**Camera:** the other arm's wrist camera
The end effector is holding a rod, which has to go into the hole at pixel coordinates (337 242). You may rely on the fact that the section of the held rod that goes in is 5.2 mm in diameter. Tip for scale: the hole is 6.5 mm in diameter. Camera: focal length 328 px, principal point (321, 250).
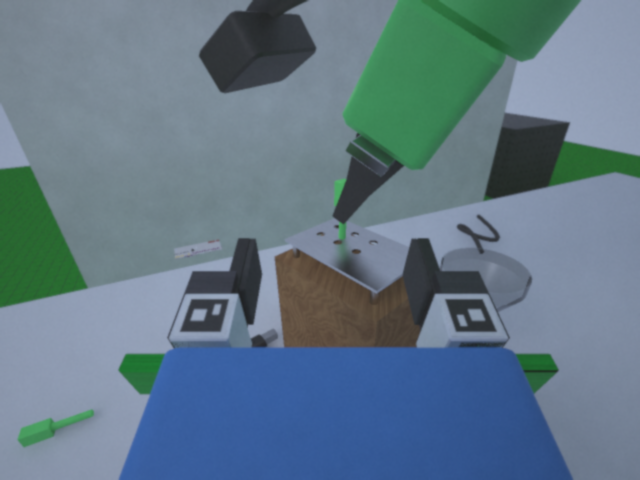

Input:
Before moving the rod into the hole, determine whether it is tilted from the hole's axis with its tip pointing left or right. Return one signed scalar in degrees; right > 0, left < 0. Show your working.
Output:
Tip at (342, 238)
30 mm back along its center line: (343, 197)
If it were straight, that would be at (342, 198)
The difference has a component of 1.0 px right
At about 1.51 px/mm, that's 1.0 / 1.51 = 0.7 mm
Its tail end leans asin(0.7 / 30) = 1° that way, so its tip points left
Final answer: -1

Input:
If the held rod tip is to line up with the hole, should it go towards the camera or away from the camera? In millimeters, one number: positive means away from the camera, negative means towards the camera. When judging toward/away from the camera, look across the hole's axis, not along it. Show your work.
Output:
Tip at (342, 238), hole at (337, 242)
Gap along the axis ≈ 0.3 mm
Pushed straight in, it lands at (342, 238)
Its miss has a component of 3.9 px away from the camera
Scale that way ≈ 0.69 px/mm
Offset = 3.9 / 0.69 = 5.7 mm
Final answer: -5.7

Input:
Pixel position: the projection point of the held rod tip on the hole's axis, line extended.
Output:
(337, 242)
